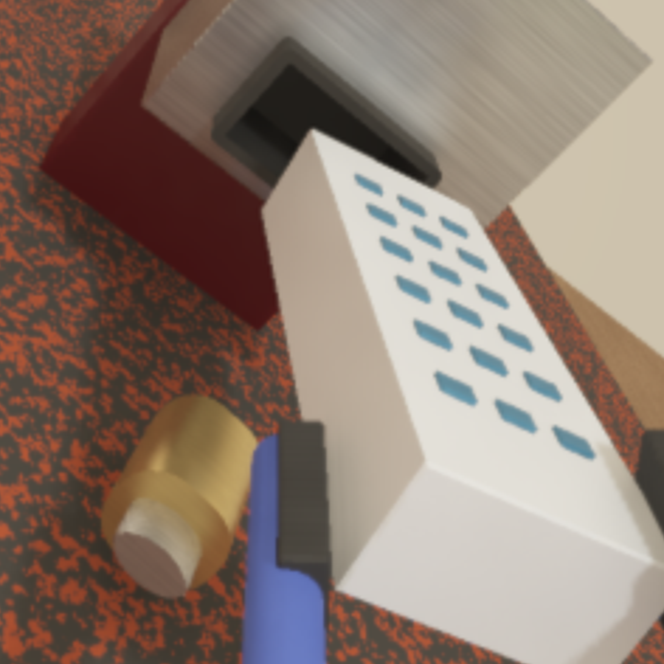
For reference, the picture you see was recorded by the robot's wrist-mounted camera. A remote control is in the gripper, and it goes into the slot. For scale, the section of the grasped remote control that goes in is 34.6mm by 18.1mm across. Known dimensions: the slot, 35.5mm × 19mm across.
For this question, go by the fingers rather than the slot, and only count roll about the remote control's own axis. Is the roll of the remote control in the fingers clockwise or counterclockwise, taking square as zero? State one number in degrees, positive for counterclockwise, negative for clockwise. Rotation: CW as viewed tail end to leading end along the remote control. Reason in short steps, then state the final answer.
Across its leading end, its midline runs from (342, 245) to (390, 170)
Square in the fingers, that would run from (364, 250) to (368, 165)
So it's rolled about 28° clockwise
So: -28
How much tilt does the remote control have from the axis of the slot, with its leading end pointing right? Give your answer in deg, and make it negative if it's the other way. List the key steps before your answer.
Leading end at (366, 208)
50 mm back along its center line: (424, 354)
If it were straight, that would be at (397, 353)
The difference has a component of 26.8 px right
At about 6.98 px/mm, that's 26.8 / 6.98 = 3.8 mm
Its tail end leans asin(3.8 / 50) = 4° that way, so its leading end points left
So: -4
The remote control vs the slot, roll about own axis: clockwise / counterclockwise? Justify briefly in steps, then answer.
Across its leading end, its midline runs from (342, 245) to (390, 170)
Matched to the slot, that would run from (335, 241) to (397, 175)
So it's rolled about 11° counterclockwise
So: Counterclockwise
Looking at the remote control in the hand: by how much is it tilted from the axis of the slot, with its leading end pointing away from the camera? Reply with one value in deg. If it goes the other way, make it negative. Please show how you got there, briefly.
Leading end at (366, 208)
50 mm back along its center line: (424, 354)
If it were straight, that would be at (397, 353)
The difference has a component of 6.6 px farther from the camera
At about 6.02 px/mm, that's 6.6 / 6.02 = 1.1 mm
Its tail end leans asin(1.1 / 50) = 1° that way, so its leading end points closer to the camera
So: -1
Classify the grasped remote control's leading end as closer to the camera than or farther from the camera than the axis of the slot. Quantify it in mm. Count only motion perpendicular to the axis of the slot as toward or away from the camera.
8.0 mm farther
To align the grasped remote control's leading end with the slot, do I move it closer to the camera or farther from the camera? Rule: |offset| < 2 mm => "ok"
Closer
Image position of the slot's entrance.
(327, 156)
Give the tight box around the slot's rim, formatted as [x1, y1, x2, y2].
[224, 62, 428, 244]
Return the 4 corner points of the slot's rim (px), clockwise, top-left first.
(289, 62), (428, 176), (362, 244), (224, 135)
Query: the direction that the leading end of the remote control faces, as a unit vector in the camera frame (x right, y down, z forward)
[-0.09, -0.35, 0.93]
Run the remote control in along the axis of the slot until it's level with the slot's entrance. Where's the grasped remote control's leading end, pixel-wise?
(362, 188)
